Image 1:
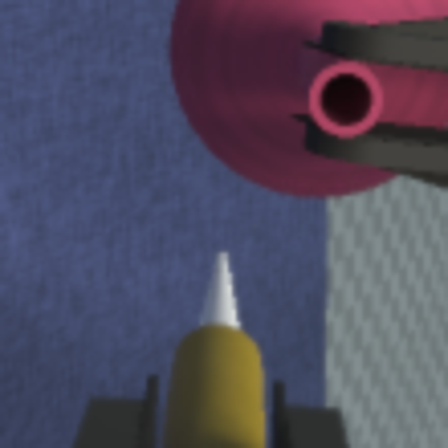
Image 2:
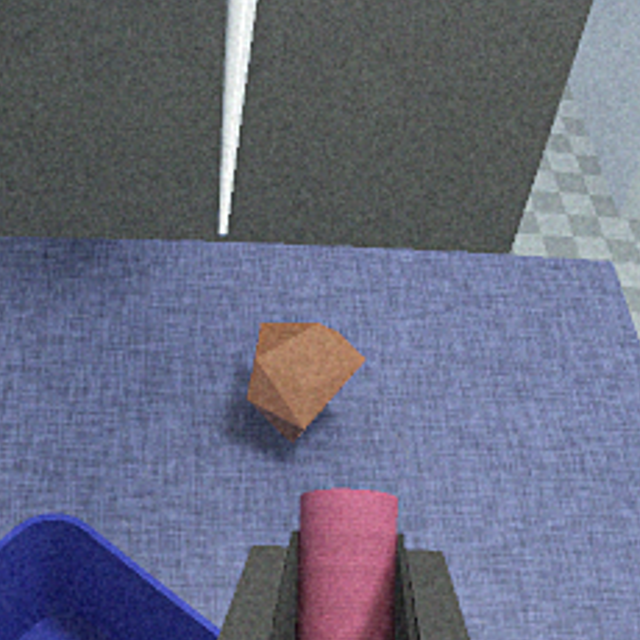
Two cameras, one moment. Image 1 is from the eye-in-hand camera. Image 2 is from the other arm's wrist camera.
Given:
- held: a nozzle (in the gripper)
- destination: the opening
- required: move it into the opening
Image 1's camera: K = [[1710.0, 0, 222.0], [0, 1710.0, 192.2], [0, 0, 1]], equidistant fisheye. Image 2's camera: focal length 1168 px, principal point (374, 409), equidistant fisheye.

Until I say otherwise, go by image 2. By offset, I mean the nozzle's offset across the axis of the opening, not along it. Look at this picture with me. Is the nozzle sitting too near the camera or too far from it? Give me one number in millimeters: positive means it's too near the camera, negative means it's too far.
-17.3 mm
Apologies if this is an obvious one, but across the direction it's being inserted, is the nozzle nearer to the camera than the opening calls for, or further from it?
further
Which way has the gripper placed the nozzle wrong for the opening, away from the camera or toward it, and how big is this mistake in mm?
Away from the camera, 17.3 mm.
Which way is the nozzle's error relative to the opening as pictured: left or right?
Left
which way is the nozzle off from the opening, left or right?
left
